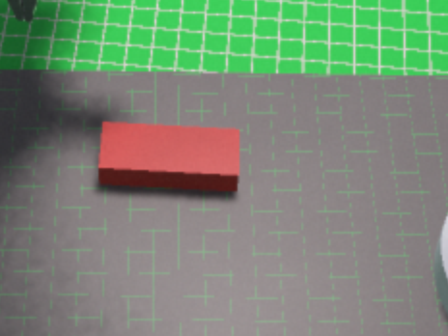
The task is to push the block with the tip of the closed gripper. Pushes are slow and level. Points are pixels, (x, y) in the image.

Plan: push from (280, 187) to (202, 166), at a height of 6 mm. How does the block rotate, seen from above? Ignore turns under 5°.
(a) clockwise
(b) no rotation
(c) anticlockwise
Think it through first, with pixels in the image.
In the image, it goes mostly left.
The center of mass is at (169, 156).
The push's line passes through the center of mass.
Pushing left, through the center of mass, slides it with almost no turn.
Answer: b
